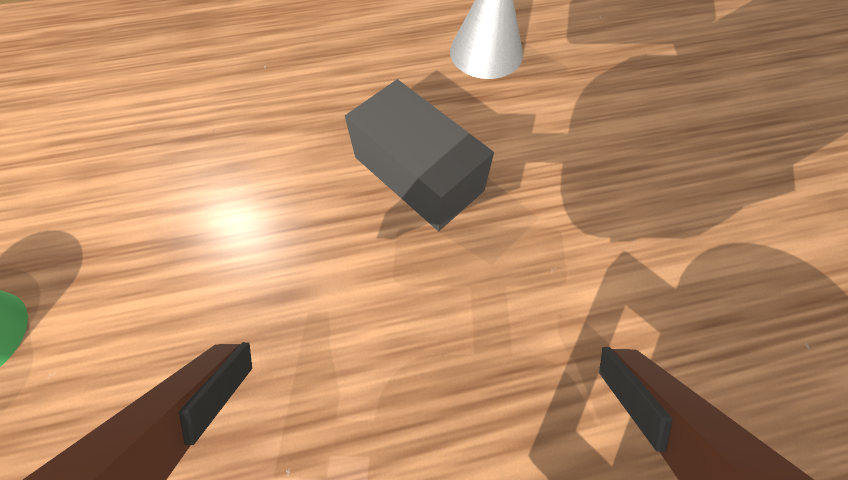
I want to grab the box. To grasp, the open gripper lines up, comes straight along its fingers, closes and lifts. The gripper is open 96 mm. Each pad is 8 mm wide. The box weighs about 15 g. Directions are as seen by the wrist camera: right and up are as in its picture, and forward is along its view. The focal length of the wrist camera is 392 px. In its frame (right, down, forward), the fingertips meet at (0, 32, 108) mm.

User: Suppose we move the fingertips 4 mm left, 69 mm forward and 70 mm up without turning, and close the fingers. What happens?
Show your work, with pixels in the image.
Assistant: Open fingertips: (309, 155) and (521, 157)
Their height above the table: 23 mm
Way in: clear.
The fingers overlap it by 14 mm from their tips.
Width at the pads: 50 mm
Once gripped, the pads press on it about 10° from head-on.
Weight: about 15 g
Center of mass: (417, 155)
The pads can hold that.
Answer: It's held firmly, and lifts cleanly.

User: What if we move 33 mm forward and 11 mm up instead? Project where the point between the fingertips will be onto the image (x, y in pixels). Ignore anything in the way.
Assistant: (424, 299)

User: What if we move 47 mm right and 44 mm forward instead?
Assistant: (545, 324)

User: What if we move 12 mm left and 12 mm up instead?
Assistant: (382, 314)

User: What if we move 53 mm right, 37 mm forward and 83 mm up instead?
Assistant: (569, 103)

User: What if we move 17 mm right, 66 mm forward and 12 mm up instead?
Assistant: (463, 285)

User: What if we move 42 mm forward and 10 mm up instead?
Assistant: (424, 297)

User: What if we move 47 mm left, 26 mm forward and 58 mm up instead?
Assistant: (287, 166)
